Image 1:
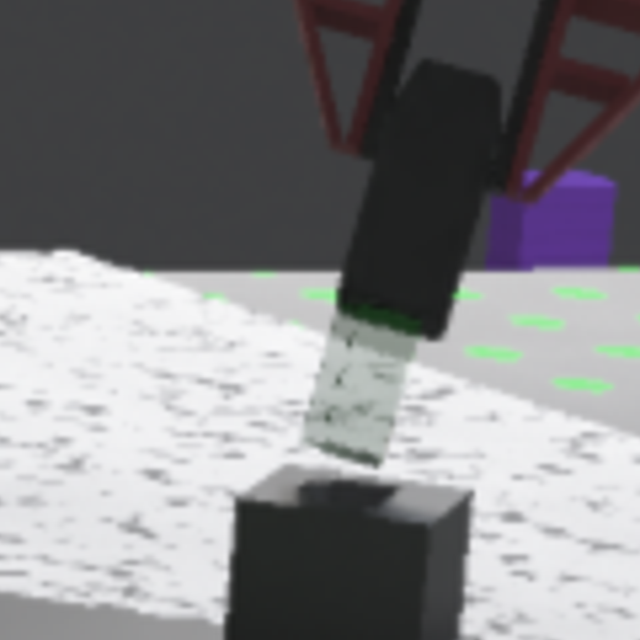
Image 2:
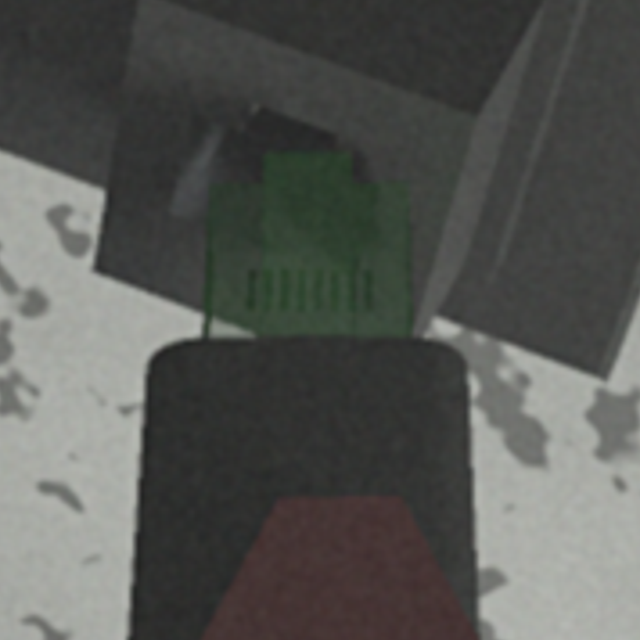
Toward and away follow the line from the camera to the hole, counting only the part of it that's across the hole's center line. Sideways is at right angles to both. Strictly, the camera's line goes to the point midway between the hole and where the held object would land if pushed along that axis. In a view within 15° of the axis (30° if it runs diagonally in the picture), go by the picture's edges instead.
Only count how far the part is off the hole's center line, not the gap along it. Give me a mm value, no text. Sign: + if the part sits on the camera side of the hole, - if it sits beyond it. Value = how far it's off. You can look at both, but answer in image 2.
2.4
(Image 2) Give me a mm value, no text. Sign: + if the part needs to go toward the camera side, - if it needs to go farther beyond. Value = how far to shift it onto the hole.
-2.4
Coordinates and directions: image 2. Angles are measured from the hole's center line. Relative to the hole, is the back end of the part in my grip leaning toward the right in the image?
Yes
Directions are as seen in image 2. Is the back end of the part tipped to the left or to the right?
right
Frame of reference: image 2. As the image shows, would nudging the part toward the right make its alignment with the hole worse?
Yes
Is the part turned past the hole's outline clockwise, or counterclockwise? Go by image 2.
counterclockwise
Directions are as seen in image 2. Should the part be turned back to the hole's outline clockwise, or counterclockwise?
clockwise
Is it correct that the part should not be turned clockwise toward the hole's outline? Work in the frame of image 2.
No
